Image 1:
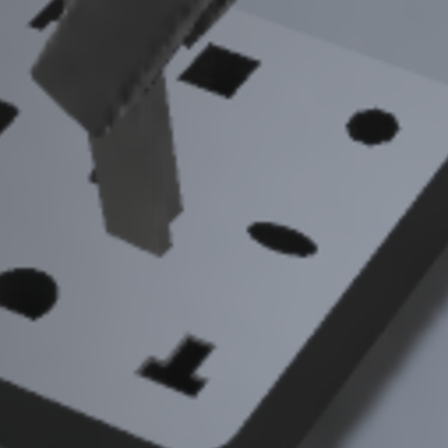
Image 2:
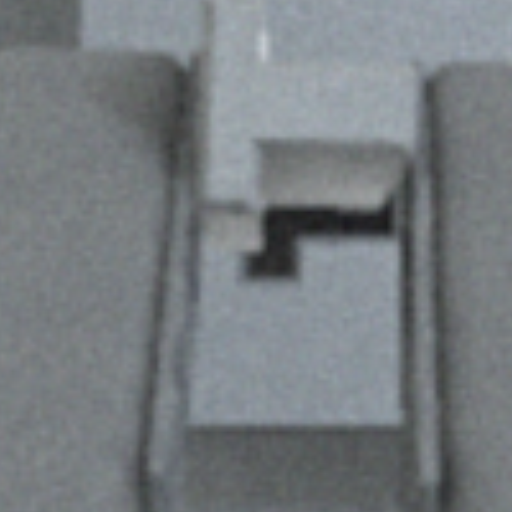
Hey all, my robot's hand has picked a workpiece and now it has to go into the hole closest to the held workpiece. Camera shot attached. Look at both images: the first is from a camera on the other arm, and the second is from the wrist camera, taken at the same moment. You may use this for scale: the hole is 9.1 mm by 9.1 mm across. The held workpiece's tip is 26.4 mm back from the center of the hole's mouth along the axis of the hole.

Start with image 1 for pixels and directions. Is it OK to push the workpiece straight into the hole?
Not yet. Tilt the workpiece's back end 2° left, pivoting on its tip. Turn it 2° counterclockwise, as seen from its back end. Move the workpiece 0.0013 m away from the camera. Then slide it straight in.
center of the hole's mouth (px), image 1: (183, 362)
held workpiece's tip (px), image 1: (153, 228)
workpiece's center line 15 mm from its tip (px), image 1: (138, 135)
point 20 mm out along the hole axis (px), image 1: (161, 257)
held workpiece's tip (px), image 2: (297, 171)
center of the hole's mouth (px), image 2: (318, 202)
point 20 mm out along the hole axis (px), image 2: (319, 171)
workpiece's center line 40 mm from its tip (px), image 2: (307, 111)
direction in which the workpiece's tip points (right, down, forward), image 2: [0.01, 0.06, 1.00]
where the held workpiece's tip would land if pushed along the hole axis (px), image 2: (299, 212)
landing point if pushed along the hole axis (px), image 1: (182, 369)
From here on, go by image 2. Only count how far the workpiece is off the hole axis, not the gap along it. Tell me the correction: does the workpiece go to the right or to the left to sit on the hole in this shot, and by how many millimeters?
To the right, 1.2 millimeters
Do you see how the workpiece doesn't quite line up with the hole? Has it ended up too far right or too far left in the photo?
It's ended up too far left.
